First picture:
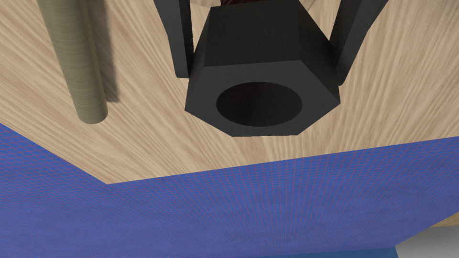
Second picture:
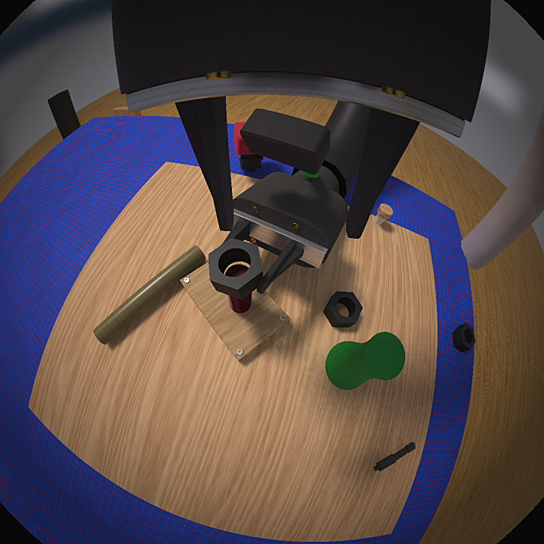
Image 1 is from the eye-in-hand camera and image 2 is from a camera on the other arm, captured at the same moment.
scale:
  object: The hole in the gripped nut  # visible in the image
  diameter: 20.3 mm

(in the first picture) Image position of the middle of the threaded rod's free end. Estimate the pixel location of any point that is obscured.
(258, 45)

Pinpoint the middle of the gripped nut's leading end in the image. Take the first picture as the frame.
(259, 51)

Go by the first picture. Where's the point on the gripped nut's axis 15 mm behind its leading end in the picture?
(258, 100)

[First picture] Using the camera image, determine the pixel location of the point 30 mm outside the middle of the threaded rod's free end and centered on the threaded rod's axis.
(271, 145)

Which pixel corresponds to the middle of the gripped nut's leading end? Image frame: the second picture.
(238, 274)

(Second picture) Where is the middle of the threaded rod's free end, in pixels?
(238, 275)

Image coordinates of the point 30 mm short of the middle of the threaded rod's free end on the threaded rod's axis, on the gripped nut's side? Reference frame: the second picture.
(237, 251)

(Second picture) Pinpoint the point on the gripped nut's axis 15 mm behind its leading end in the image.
(234, 263)

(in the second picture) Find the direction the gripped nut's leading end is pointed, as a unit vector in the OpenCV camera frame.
[0.03, 0.47, 0.88]

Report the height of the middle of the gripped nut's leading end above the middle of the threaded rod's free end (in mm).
2.2 mm

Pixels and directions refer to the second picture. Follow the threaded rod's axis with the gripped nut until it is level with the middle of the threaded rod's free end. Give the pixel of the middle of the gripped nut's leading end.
(238, 276)

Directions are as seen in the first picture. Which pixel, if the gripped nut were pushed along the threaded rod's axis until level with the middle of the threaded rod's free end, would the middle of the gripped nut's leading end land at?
(258, 45)

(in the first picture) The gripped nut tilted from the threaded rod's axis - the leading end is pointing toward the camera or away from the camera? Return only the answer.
toward

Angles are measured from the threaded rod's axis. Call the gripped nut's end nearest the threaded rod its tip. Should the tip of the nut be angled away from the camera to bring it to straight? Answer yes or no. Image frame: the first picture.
yes

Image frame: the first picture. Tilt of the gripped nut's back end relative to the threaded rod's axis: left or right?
left

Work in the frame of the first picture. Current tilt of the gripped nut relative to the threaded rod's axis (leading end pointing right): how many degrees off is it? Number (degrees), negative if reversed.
7

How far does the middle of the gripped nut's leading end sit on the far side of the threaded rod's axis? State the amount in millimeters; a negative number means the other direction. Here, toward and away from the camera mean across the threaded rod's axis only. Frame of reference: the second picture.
-0.1
